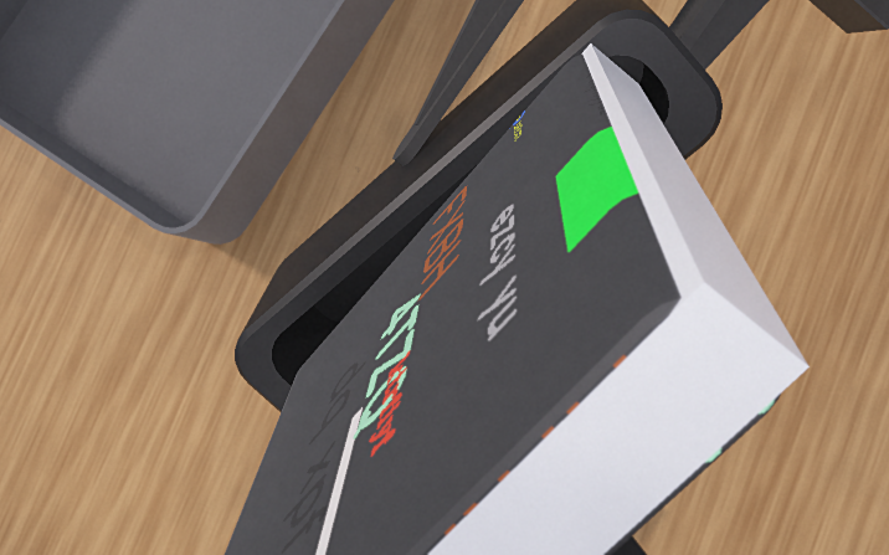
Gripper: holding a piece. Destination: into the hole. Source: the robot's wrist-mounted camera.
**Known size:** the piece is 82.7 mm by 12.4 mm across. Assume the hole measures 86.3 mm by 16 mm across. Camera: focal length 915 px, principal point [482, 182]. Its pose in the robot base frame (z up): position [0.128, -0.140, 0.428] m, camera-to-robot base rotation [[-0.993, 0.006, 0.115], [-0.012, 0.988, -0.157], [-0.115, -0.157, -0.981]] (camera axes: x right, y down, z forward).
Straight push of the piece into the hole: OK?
No. Roll the piece 8° clockwise, as seen from its tail end. Then push it straight in.

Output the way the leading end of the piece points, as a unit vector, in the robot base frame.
[0.09, -0.48, -0.87]

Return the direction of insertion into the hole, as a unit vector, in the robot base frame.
[0.09, -0.48, -0.88]

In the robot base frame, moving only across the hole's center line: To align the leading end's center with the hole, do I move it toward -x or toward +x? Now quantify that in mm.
1.2 mm -x

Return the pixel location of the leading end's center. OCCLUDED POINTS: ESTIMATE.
[453, 245]

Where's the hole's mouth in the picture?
[459, 238]

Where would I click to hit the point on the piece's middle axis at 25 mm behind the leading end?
[444, 313]

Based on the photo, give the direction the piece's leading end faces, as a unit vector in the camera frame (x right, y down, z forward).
[0.02, -0.33, 0.94]

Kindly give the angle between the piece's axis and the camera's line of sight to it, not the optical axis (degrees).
24

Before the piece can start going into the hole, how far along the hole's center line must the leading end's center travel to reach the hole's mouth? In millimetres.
0.7 mm

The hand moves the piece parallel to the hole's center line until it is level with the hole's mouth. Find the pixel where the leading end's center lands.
[453, 243]
